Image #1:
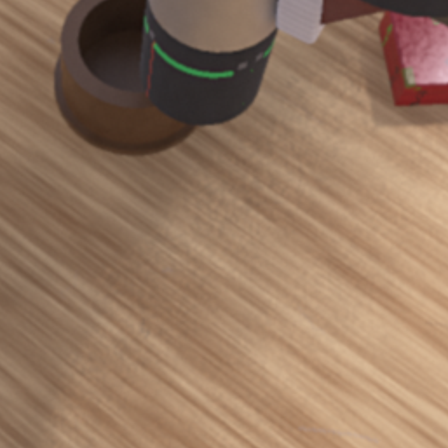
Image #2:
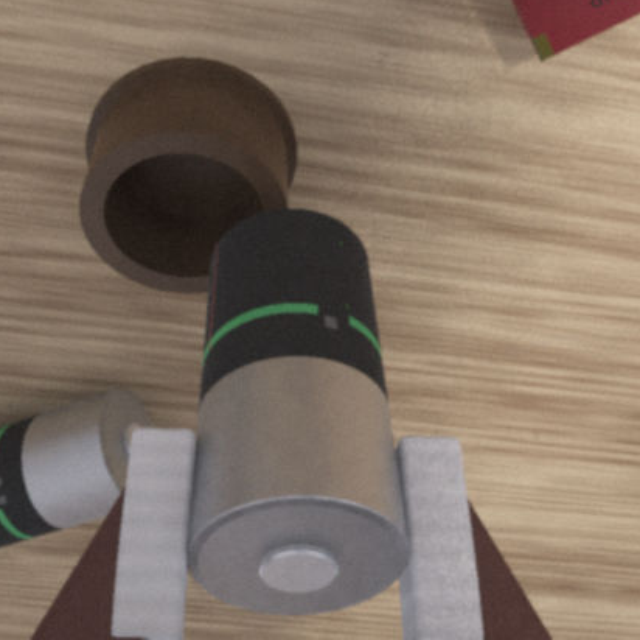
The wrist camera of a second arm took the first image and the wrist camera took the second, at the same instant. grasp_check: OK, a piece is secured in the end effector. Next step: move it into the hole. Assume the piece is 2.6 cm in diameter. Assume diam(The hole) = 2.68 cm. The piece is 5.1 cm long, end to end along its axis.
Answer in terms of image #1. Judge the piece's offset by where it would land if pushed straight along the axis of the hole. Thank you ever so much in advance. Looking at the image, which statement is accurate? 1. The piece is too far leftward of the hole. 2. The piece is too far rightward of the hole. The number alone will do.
2

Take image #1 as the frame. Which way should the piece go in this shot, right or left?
It should go left.
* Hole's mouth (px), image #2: (184,218)
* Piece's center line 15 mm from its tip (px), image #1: (208,35)
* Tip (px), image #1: (200,73)
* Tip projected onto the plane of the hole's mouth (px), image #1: (197,89)

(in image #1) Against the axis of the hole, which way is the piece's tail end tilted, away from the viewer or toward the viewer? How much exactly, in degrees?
0°
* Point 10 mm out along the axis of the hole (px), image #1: (138,16)
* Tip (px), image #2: (289,268)
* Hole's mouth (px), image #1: (136,40)

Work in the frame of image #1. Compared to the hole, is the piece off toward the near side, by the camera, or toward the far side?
Toward the near side, 10.4 mm.

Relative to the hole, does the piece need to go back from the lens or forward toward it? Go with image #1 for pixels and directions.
Back from the lens, 10.4 mm.
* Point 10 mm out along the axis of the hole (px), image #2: (179,259)
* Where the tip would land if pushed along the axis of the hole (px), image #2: (288,240)
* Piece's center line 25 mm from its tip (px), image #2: (293,390)
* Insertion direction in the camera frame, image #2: [-0.02, -0.60, 0.80]
